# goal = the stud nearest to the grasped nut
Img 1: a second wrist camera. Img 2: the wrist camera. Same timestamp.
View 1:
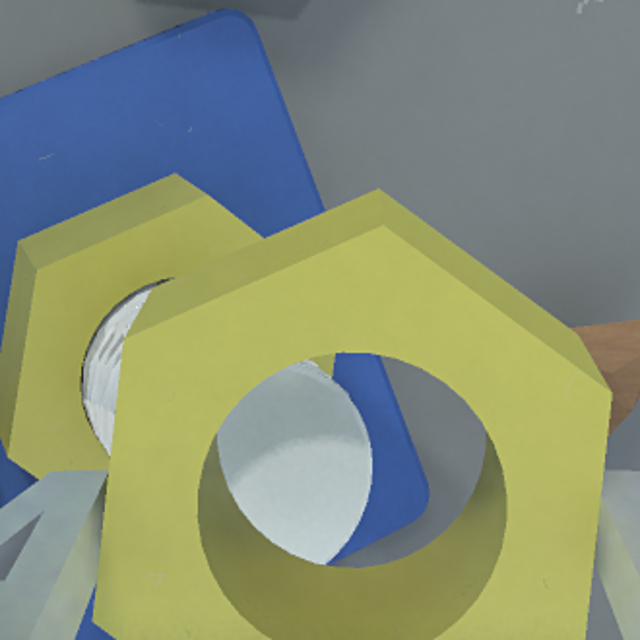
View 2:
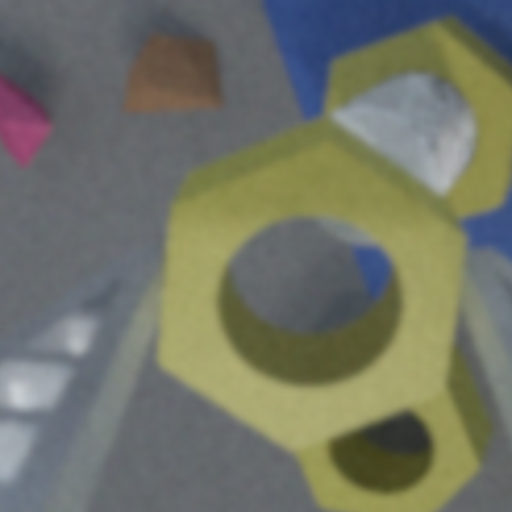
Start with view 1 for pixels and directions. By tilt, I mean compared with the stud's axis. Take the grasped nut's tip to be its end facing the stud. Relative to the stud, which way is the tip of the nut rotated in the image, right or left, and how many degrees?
Right, 17 degrees
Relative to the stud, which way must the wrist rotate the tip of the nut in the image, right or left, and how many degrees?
Left, 17 degrees
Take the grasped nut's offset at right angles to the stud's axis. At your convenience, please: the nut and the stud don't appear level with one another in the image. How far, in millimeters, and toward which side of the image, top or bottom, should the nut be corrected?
Toward the bottom, 9 mm
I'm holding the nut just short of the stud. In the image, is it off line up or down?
up
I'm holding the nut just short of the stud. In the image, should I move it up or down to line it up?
down
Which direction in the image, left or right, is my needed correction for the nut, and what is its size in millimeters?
Left, 4 mm
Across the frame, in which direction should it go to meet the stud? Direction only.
left
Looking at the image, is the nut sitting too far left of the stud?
No
